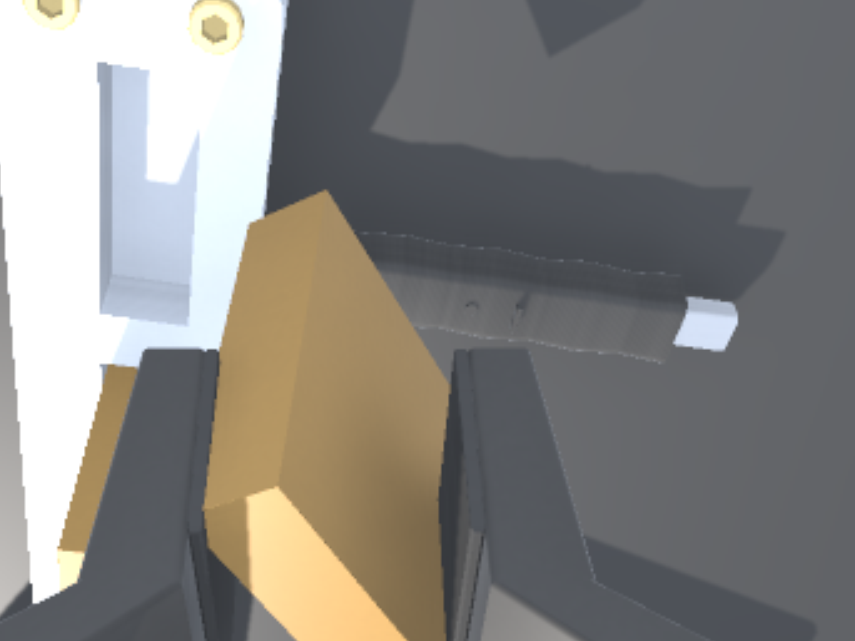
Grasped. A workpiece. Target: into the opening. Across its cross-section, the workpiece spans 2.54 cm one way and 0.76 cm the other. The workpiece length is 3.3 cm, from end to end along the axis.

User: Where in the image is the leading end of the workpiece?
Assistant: (359, 314)
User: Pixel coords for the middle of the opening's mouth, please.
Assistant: (147, 206)
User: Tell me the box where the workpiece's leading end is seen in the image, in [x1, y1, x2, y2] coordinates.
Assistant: [248, 189, 456, 419]
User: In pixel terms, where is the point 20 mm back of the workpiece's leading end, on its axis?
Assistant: (340, 476)
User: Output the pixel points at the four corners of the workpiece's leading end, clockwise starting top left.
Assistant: (248, 223), (326, 189), (456, 395), (386, 419)
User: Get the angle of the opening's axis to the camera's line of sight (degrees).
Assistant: 33
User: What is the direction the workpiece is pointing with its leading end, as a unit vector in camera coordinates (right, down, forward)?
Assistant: [0.09, -0.75, 0.66]
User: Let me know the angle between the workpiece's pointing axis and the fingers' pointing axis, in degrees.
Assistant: 6
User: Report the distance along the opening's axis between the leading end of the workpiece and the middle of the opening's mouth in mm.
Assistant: 10 mm
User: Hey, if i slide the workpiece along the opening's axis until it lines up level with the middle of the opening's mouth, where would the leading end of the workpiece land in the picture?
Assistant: (361, 253)
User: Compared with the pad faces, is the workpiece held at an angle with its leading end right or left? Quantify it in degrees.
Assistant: 5° right
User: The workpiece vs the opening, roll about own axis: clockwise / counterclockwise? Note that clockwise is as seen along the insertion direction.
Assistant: counterclockwise
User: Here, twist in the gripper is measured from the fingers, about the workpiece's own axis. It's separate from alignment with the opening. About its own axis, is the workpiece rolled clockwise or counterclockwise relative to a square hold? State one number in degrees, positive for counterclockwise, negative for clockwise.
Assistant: 29
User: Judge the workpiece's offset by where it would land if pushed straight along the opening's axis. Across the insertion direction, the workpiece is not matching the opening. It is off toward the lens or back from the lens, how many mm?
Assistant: Back from the lens, 1 mm.
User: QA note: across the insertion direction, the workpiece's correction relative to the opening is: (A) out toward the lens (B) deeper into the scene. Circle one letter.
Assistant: A
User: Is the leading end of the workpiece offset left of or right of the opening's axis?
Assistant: right
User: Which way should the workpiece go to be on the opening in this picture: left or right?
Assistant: left
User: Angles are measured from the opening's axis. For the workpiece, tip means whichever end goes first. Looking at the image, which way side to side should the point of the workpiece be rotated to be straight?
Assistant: Left
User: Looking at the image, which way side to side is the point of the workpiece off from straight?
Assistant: Right
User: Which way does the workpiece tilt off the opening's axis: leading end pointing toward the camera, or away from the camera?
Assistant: toward
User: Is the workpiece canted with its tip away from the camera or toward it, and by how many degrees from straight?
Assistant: Tip toward the camera, 4°
